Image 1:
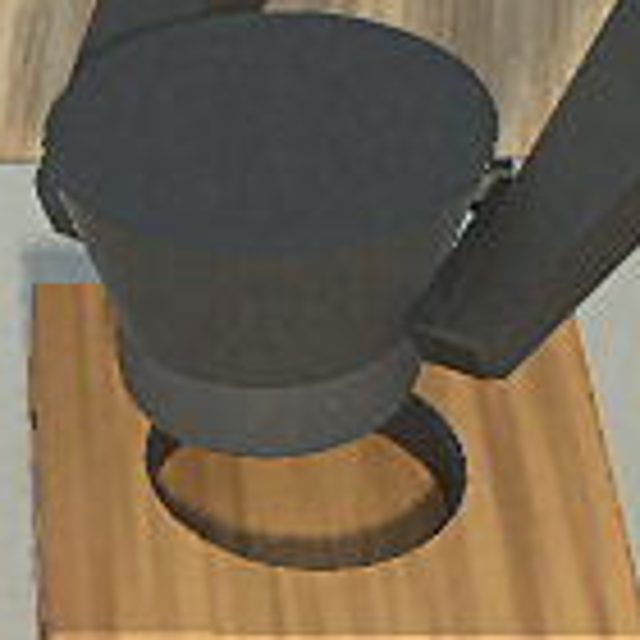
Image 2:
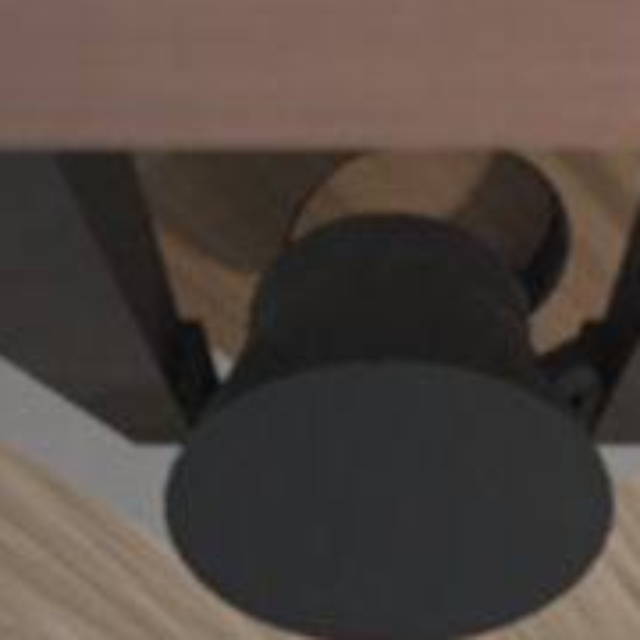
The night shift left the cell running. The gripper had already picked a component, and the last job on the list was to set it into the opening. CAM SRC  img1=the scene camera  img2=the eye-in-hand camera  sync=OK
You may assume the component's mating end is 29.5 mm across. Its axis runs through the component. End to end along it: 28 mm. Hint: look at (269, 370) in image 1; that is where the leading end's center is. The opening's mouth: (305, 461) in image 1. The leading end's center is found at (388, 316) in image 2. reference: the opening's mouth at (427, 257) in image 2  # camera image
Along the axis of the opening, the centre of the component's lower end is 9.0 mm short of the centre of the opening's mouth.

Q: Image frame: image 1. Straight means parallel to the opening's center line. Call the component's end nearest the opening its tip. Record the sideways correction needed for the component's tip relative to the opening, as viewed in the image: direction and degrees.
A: Left, 6°
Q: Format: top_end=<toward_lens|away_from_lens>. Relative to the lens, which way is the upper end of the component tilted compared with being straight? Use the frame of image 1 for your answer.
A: top_end=away_from_lens
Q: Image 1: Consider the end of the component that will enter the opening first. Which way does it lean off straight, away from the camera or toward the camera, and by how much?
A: Toward the camera, 3°
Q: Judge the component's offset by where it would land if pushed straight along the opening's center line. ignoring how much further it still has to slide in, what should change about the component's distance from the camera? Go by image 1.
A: make it closer
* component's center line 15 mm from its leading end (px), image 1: (268, 244)
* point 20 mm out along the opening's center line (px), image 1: (325, 303)
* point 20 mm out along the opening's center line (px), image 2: (451, 386)
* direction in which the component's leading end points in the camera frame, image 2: [0.00, -0.77, 0.64]
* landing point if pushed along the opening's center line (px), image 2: (380, 260)
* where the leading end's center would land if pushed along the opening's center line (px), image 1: (261, 439)
